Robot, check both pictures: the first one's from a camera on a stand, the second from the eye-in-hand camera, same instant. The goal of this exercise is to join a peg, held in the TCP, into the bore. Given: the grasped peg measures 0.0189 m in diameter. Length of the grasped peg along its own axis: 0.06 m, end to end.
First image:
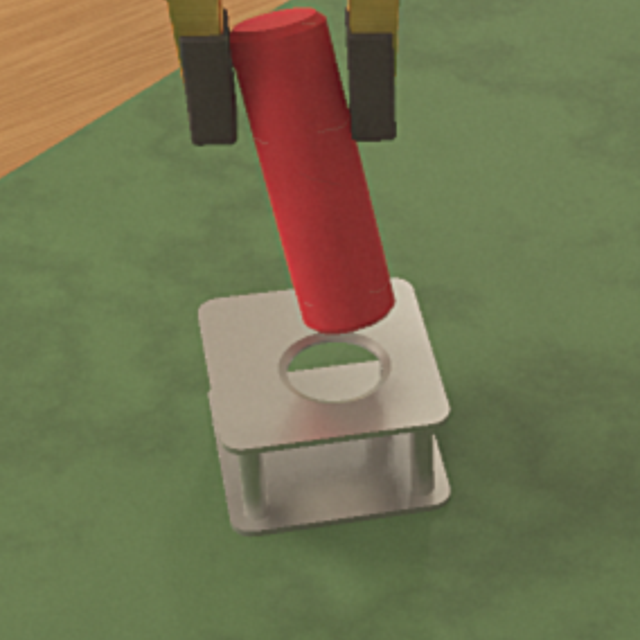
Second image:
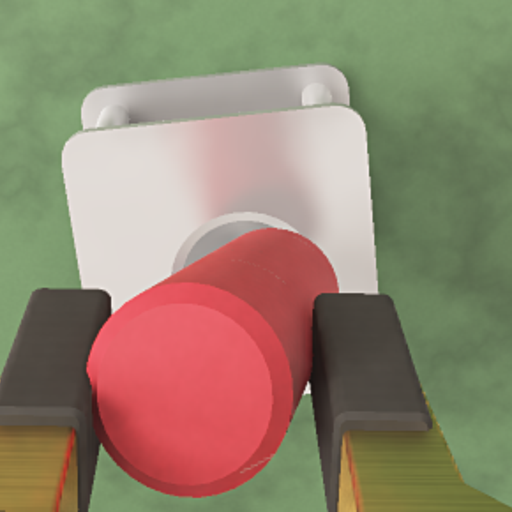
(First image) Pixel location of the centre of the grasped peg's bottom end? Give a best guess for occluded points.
(351, 318)

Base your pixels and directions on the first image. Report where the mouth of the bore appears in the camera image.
(334, 366)

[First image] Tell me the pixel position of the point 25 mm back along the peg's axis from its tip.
(320, 199)

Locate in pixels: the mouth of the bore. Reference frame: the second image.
(245, 280)

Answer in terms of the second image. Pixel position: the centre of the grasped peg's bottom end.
(274, 293)

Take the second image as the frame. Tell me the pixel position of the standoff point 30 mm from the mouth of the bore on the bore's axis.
(249, 390)

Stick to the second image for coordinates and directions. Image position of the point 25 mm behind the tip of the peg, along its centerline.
(246, 323)

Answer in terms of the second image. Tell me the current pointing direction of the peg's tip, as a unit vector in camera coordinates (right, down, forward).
[0.17, 0.04, 0.98]

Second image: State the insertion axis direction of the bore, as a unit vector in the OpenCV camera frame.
[-0.01, -0.28, 0.96]

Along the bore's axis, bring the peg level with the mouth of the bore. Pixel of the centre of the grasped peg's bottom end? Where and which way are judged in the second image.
(271, 262)

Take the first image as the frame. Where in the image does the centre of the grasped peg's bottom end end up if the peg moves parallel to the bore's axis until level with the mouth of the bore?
(353, 355)

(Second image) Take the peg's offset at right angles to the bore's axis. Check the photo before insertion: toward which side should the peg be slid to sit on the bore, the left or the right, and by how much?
The left, 4.2 mm

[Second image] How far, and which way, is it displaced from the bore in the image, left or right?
4.2 mm right

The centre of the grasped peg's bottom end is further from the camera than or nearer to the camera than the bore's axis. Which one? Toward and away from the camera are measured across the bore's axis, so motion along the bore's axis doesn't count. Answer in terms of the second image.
nearer

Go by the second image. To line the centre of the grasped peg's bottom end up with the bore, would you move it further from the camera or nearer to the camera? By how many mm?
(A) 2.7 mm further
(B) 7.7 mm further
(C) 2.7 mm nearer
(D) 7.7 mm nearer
A

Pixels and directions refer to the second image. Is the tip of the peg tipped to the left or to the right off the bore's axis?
right

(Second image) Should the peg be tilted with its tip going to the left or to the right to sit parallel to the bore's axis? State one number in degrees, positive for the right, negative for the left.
-9

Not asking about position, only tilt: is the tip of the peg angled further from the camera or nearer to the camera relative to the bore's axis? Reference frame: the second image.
further

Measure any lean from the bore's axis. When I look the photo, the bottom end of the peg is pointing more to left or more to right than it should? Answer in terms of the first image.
right

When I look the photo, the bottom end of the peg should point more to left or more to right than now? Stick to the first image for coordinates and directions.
left
